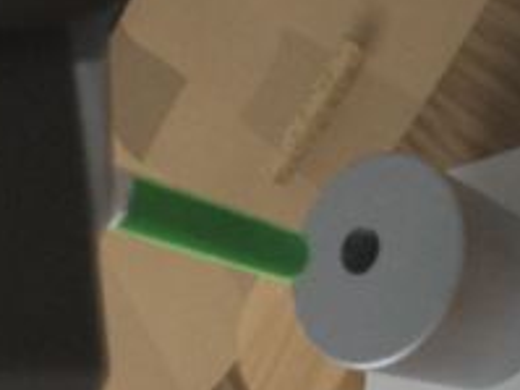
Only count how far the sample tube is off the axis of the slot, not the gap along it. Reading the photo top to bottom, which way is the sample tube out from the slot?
Toward the bottom
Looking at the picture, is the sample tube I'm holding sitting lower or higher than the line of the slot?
lower
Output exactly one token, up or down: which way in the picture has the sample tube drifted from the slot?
down
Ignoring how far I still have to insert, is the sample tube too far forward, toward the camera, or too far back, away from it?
It's too far forward.
